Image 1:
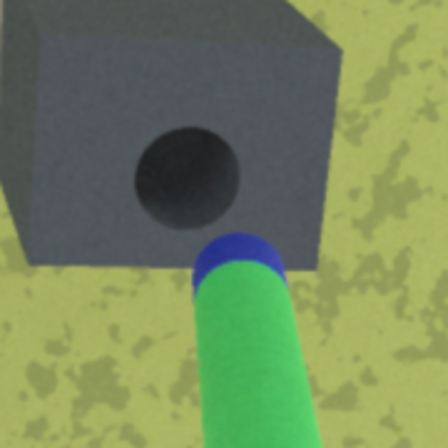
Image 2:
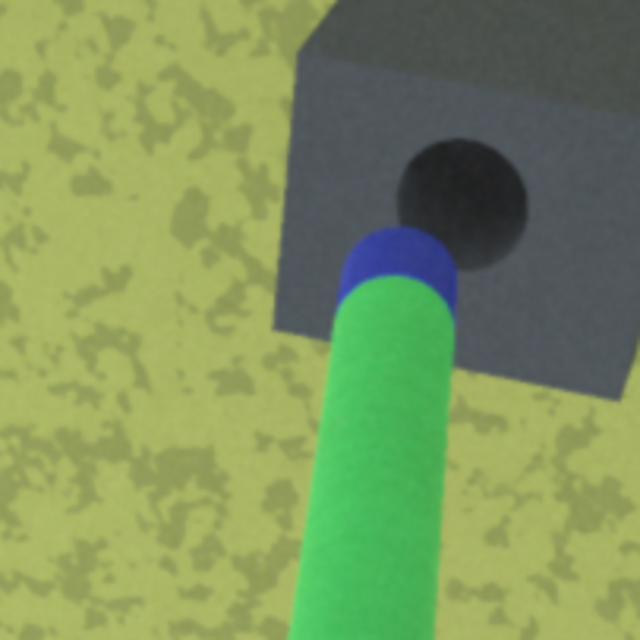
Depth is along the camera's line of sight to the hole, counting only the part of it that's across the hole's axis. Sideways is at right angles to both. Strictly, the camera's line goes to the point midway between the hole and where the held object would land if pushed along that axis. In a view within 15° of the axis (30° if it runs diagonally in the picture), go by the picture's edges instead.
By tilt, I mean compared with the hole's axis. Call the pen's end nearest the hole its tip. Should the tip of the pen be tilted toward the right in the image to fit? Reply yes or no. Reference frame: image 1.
no
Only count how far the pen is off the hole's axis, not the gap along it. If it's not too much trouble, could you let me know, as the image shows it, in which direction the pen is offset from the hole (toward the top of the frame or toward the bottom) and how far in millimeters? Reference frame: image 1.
Toward the bottom of the frame, 3.3 mm
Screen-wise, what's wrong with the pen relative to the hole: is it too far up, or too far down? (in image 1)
It's too far down on the screen.
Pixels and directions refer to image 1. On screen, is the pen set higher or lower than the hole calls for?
lower
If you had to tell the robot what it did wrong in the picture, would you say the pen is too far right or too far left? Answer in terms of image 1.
I'd say it's too far right.
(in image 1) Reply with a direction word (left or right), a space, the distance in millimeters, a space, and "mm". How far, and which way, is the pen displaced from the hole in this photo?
right 0.6 mm
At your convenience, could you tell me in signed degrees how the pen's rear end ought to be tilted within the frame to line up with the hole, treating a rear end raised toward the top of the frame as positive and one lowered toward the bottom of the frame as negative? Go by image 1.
-2°
